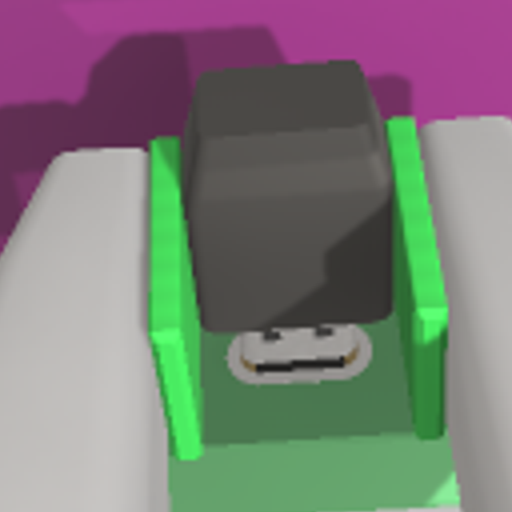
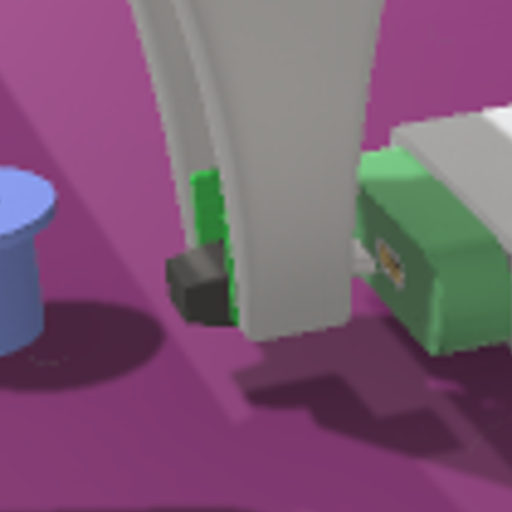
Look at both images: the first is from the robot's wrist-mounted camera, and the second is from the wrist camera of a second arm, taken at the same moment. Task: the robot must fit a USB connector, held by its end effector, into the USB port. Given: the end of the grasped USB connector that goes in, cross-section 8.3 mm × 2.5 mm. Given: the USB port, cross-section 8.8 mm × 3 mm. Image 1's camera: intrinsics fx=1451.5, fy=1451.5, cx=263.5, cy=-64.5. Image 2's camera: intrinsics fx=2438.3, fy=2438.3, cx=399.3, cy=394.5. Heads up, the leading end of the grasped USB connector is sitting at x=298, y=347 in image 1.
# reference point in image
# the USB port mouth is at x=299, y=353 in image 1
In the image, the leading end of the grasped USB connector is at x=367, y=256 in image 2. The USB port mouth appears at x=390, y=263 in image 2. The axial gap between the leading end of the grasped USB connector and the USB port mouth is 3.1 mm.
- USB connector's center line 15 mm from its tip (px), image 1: x=289, y=211
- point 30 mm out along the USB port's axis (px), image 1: x=274, y=64
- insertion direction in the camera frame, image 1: [0.07, 0.77, 0.64]
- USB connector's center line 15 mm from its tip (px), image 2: x=256, y=277
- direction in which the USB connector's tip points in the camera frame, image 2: [0.94, -0.19, 0.27]
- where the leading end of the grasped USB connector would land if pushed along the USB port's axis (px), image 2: x=389, y=252
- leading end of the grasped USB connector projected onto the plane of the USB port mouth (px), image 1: x=300, y=372

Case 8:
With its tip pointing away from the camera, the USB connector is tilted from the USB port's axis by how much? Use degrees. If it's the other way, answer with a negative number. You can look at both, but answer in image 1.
0

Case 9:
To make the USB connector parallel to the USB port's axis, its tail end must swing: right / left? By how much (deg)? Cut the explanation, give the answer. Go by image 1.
1° left

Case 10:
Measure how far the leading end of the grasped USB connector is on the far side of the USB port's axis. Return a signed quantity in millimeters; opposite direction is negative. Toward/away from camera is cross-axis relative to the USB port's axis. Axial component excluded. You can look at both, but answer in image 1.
-1.6

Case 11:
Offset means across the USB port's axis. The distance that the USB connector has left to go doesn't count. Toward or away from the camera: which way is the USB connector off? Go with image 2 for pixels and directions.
Toward the camera

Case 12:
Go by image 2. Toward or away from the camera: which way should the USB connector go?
Away from the camera
